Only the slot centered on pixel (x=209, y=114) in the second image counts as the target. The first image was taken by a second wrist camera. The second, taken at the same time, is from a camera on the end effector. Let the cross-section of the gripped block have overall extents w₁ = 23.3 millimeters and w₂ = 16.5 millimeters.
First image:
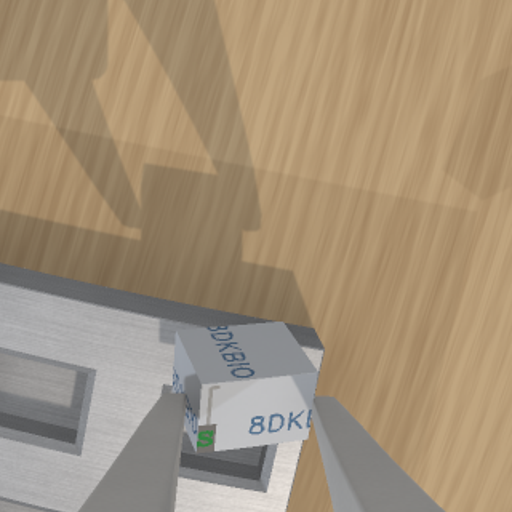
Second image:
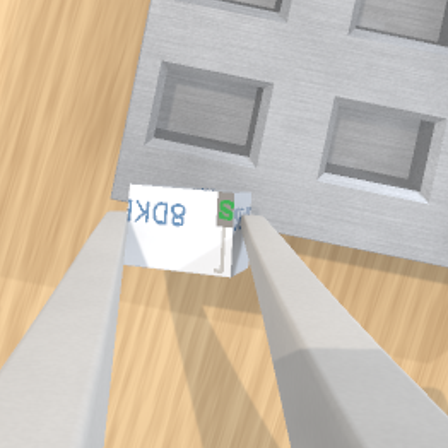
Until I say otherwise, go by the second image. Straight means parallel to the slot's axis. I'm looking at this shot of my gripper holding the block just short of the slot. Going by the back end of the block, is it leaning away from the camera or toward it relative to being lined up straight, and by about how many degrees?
Toward the camera, 21°
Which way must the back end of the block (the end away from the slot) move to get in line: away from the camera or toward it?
Away from the camera
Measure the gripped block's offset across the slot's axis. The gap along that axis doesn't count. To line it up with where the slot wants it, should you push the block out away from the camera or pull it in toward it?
Pull in
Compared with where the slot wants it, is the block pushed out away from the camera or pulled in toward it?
Pushed out
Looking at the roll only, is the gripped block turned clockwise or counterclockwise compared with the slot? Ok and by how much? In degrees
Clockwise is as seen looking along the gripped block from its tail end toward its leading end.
Counterclockwise, 10°
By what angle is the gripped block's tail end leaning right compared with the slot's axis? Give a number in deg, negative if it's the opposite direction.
-13
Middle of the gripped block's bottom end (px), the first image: [227, 358]
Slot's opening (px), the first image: [215, 439]
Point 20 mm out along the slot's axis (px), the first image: [215, 471]
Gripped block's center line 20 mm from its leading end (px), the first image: [256, 412]
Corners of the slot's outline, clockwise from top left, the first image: [170, 393], [276, 413], [260, 484], [155, 464]
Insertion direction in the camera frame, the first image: [-0.01, 0.04, 1.00]
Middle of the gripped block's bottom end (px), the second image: [201, 224]
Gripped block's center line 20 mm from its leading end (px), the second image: [178, 229]
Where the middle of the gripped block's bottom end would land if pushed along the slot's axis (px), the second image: [198, 204]
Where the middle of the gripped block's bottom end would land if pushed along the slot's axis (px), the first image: [226, 345]
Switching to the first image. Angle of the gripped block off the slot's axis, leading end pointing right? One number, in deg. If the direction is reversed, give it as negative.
-16
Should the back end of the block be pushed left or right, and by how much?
Left, 16°
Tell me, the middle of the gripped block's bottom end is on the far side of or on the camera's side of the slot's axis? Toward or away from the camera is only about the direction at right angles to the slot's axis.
Camera's side
